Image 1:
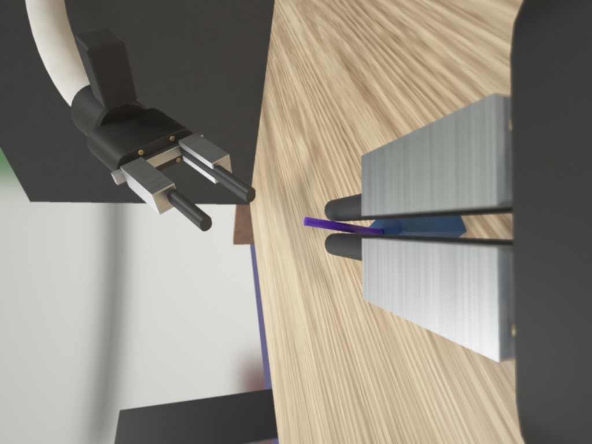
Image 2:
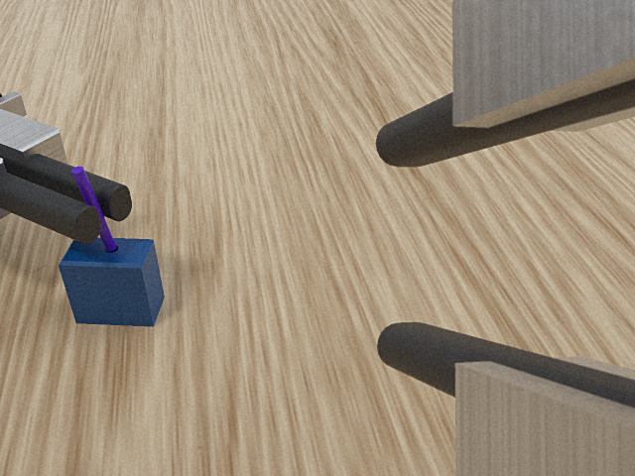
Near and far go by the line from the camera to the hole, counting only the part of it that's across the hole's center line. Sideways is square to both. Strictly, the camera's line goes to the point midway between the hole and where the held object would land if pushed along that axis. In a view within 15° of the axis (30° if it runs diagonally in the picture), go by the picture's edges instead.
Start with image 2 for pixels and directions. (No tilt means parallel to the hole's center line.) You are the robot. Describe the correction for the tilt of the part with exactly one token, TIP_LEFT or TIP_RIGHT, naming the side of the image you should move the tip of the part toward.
TIP_LEFT
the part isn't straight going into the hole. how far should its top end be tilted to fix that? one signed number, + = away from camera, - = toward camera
+5°
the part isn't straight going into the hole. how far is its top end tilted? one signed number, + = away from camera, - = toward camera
-5°
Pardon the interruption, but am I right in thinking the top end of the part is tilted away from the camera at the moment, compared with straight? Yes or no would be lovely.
No
